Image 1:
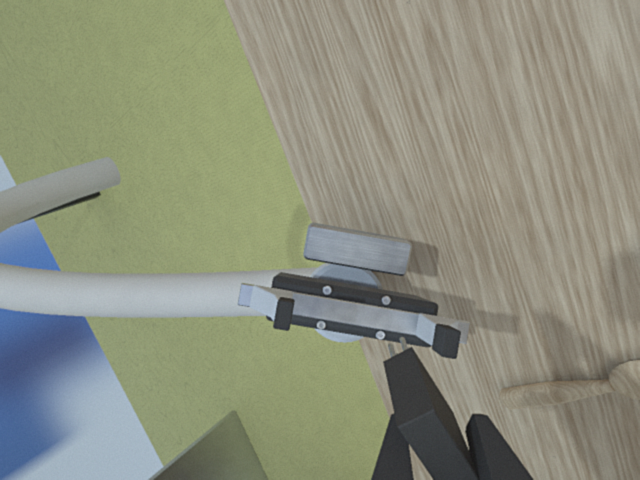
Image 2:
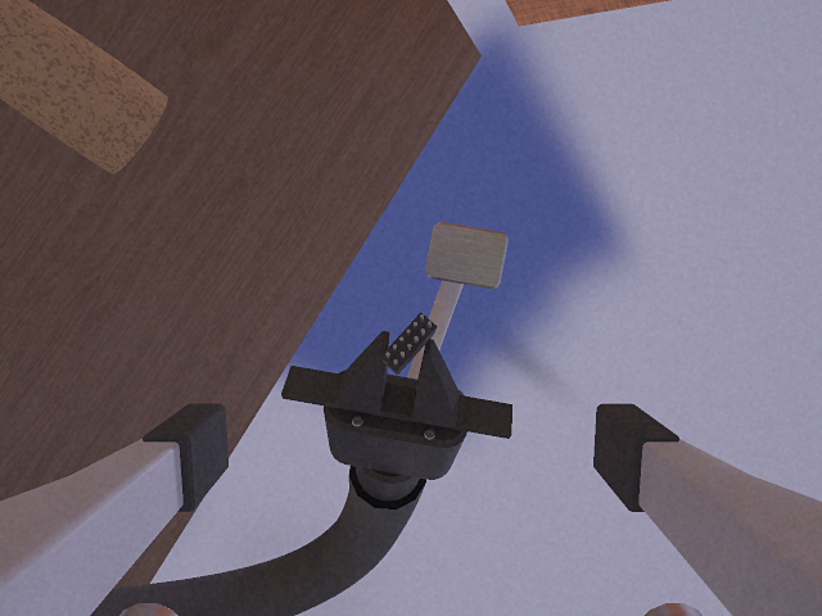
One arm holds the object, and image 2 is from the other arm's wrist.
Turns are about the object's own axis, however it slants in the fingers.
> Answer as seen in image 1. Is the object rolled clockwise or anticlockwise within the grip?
anticlockwise
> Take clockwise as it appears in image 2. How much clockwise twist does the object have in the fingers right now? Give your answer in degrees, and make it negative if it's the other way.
32
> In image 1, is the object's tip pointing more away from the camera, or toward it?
away
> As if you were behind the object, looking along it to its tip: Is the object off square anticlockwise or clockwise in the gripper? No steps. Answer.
anticlockwise
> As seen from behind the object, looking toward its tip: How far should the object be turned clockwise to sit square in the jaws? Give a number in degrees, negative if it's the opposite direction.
32
